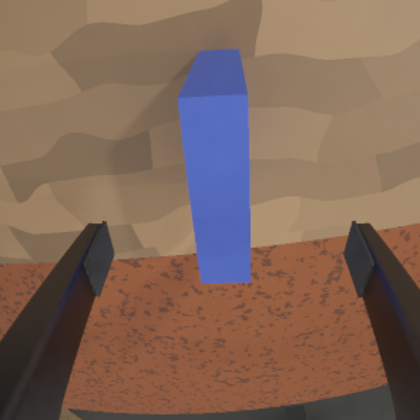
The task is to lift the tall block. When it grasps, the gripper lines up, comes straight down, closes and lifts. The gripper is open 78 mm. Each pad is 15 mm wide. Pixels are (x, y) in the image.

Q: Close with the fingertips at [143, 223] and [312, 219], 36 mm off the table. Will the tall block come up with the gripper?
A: Yes.
